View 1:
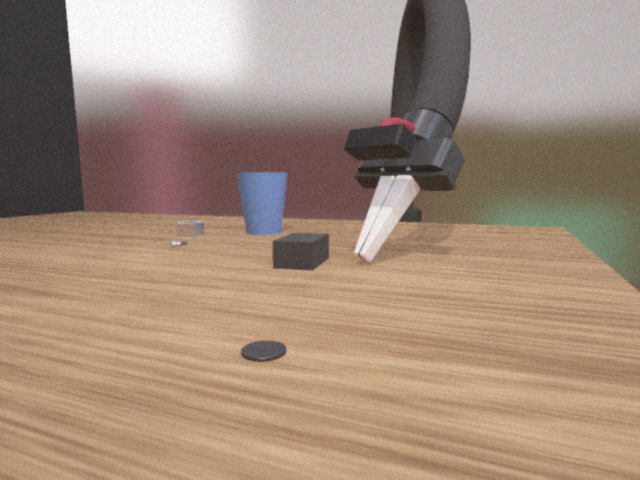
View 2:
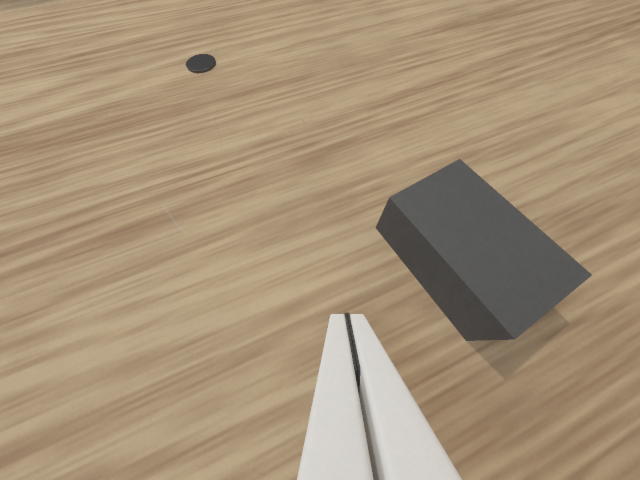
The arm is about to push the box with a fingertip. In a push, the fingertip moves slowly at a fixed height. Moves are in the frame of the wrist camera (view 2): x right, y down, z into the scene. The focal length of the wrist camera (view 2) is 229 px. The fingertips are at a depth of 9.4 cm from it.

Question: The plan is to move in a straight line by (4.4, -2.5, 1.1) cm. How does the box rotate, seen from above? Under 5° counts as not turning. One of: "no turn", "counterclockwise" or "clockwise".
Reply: no turn
